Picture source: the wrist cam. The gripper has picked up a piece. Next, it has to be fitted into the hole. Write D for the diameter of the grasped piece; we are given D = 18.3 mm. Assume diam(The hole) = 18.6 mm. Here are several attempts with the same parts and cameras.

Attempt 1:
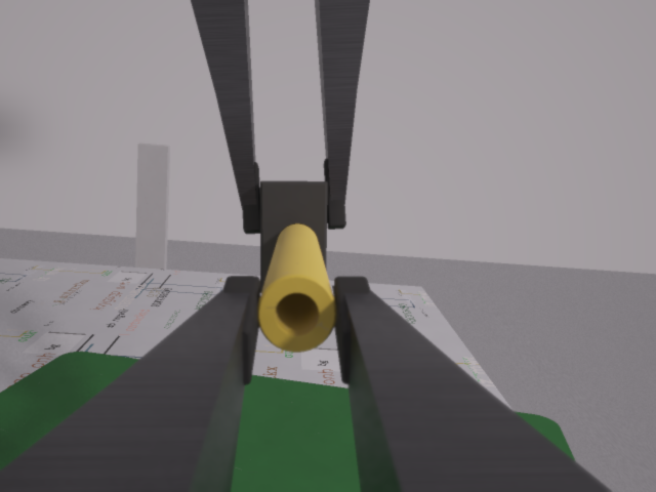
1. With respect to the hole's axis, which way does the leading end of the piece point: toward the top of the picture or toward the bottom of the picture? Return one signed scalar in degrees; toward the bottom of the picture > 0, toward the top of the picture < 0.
0
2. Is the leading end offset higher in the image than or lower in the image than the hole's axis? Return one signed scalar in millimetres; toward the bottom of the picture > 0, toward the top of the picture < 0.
0.0
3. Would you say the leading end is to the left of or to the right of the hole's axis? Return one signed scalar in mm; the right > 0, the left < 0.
0.0
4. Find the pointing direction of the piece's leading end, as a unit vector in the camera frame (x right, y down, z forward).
[-0.05, -0.12, 0.99]
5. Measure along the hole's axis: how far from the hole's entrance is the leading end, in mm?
Unclear from nearly end-on: about 0 to 20 mm. A side view would settle it.

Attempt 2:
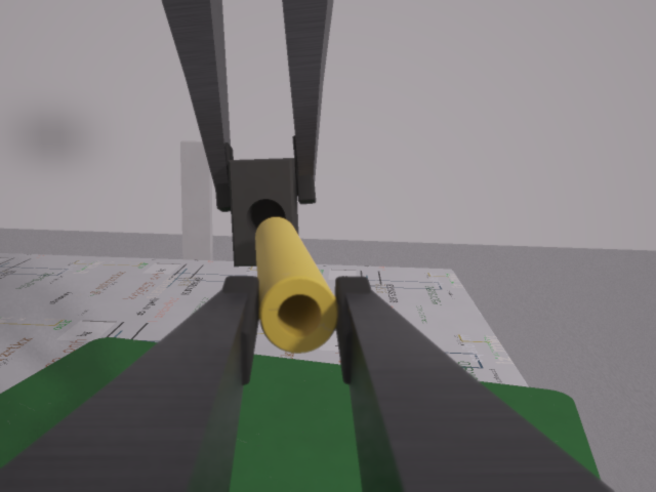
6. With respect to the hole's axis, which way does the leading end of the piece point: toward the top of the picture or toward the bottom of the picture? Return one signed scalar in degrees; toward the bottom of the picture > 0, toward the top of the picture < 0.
-1
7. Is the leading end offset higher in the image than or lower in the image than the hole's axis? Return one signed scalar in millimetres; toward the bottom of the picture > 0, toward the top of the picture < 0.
7.1
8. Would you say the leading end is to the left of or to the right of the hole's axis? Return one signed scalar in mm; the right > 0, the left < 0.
6.4
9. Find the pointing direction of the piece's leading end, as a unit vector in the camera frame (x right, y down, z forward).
[-0.12, -0.14, 0.98]
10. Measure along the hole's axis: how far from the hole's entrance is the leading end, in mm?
Unclear from nearly end-on: about 5 to 35 mm. A side view would settle it.

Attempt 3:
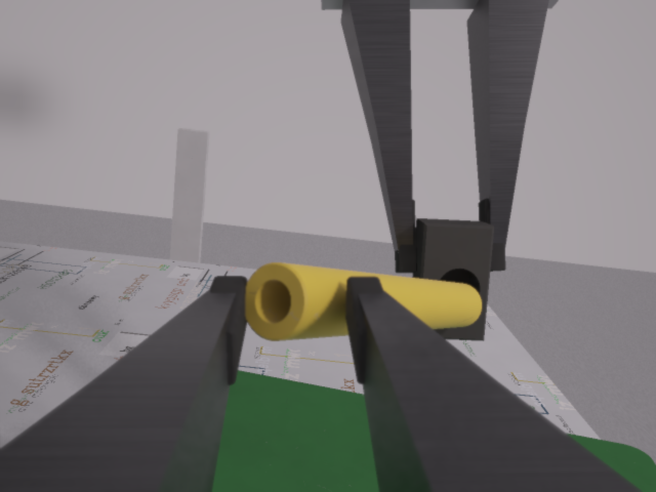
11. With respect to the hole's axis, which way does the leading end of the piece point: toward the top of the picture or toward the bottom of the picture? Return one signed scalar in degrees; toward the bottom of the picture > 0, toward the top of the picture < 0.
12
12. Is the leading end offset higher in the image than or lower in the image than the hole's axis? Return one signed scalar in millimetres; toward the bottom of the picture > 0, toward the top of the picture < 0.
5.5
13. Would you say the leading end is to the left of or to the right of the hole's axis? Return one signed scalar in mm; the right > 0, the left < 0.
-0.3
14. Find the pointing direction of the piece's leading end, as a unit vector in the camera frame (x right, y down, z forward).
[0.50, 0.09, 0.86]
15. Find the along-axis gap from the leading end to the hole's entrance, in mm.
5.4 mm

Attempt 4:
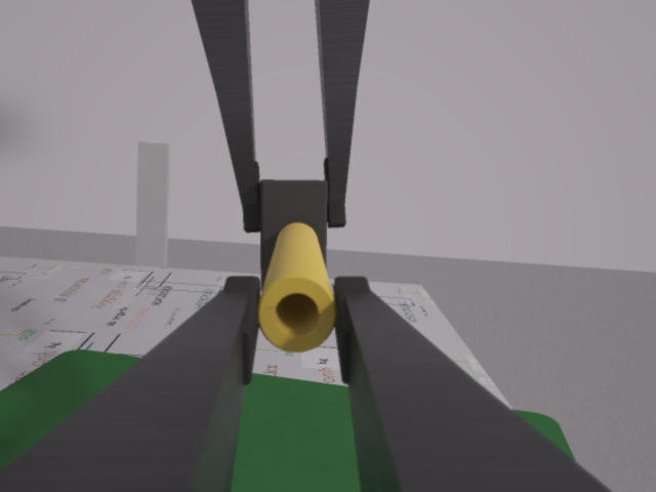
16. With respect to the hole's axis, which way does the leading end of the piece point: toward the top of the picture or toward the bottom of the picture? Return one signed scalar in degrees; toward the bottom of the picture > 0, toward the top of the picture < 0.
0
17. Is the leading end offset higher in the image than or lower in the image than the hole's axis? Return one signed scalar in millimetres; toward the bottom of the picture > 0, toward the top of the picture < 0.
-0.1
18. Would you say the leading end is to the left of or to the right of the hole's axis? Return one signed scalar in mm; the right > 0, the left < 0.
-0.1
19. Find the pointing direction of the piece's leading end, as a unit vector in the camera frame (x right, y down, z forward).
[-0.05, -0.12, 0.99]
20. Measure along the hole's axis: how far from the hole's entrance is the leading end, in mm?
Unclear from nearly end-on: about 0 to 21 mm. A side view would settle it.

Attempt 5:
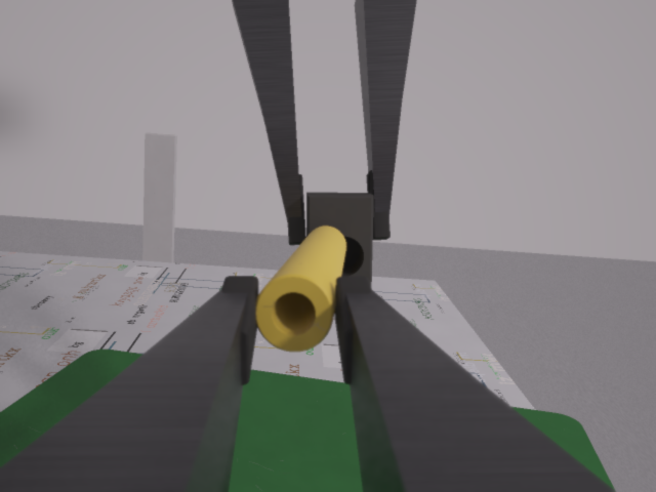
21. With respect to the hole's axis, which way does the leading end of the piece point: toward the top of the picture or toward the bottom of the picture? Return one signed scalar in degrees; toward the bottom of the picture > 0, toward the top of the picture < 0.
2
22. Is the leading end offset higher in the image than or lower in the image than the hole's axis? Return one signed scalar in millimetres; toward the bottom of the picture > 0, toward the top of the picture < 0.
-5.2
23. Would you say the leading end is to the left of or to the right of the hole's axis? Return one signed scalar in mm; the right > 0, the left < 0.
-8.2
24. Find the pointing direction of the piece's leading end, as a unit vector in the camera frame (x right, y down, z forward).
[0.05, -0.11, 0.99]
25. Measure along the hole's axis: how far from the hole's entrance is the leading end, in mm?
Unclear from nearly end-on: about 0 to 22 mm. A side view would settle it.

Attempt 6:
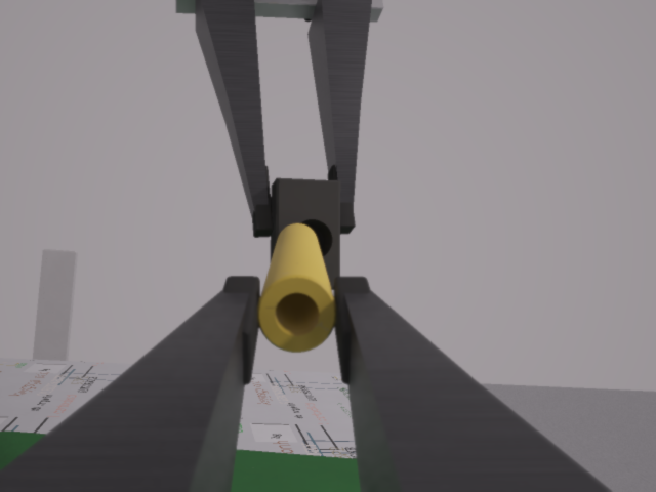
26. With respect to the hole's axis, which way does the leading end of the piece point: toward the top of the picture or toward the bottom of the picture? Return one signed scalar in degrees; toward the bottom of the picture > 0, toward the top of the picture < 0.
-12
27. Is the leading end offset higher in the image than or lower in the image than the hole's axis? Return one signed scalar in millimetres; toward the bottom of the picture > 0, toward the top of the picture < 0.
2.3
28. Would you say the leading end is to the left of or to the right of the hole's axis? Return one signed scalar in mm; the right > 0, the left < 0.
-7.4
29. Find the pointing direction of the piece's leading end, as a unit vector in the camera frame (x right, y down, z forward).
[-0.05, -0.12, 0.99]
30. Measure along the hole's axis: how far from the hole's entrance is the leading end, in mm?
Unclear from nearly end-on: about 0 to 21 mm. A side view would settle it.

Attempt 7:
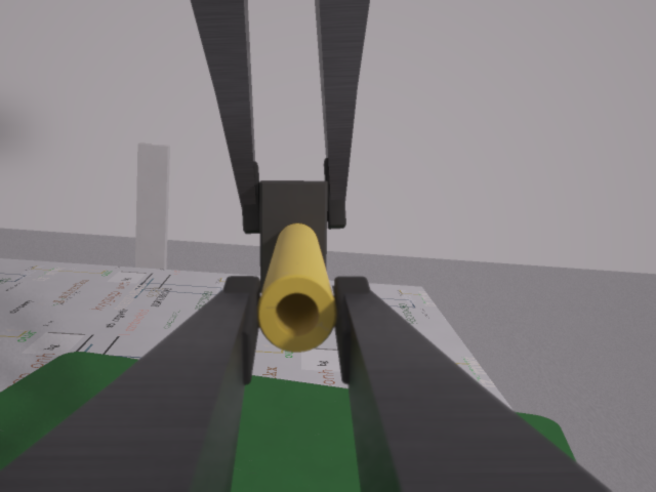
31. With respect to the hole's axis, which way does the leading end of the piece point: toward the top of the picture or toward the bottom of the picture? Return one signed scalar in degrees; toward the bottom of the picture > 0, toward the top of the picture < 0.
0
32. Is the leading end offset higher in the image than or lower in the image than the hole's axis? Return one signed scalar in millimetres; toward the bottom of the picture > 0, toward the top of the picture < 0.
0.0
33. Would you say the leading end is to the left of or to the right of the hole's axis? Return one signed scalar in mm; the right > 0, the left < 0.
0.0
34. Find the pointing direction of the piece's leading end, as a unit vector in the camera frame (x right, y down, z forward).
[-0.05, -0.12, 0.99]
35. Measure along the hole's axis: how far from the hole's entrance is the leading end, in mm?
Unclear from nearly end-on: about 0 to 19 mm. A side view would settle it.

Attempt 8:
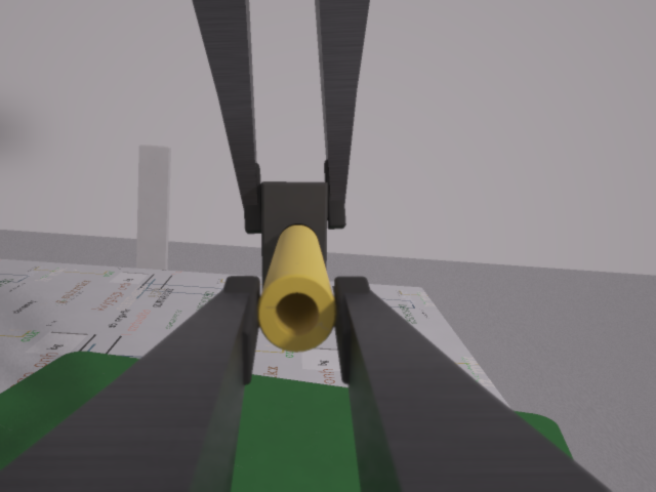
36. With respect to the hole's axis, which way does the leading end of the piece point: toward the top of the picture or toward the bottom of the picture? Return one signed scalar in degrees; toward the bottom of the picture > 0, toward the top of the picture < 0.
0
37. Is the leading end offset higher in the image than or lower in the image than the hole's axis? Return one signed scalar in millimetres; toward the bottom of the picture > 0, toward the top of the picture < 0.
0.1
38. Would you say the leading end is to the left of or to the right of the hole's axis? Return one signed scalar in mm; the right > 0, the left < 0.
0.0
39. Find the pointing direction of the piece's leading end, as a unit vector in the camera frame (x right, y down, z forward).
[-0.05, -0.11, 0.99]
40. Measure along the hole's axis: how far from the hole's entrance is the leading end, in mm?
Unclear from nearly end-on: about 0 to 25 mm. A side view would settle it.
